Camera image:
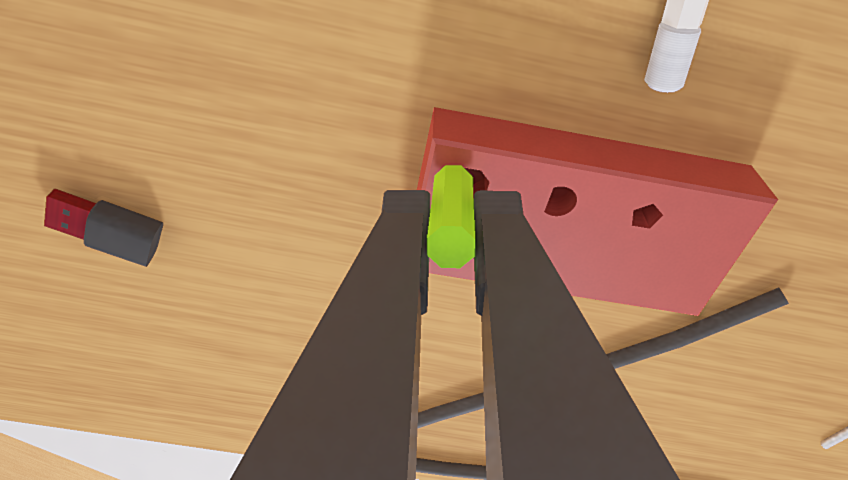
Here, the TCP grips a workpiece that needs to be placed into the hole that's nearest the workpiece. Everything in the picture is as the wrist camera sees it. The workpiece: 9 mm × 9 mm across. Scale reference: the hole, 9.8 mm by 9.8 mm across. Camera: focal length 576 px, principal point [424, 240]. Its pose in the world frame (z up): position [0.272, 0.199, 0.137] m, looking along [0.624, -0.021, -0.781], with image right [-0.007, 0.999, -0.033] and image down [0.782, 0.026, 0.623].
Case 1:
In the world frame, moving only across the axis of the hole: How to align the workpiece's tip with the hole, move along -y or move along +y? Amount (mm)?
3.9 mm +y
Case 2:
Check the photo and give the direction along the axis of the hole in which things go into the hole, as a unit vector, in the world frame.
[0.00, 0.00, -1.00]
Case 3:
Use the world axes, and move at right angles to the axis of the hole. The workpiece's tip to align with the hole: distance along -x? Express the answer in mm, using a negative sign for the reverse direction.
-2.4
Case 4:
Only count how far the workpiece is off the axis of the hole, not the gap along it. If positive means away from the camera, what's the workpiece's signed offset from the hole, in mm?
-2.7 mm
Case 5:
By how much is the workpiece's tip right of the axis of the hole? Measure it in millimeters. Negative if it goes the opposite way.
-3.7
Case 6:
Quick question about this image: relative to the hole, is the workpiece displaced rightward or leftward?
It's displaced leftward.
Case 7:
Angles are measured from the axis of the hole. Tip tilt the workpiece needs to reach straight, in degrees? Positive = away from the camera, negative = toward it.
-11°
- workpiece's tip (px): [453, 183]
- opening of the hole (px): [468, 186]
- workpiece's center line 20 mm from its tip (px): [451, 218]
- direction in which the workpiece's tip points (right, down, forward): [0.06, -0.46, 0.89]
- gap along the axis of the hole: 2.6 mm
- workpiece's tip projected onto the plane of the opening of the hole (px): [453, 177]
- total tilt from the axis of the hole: 12°
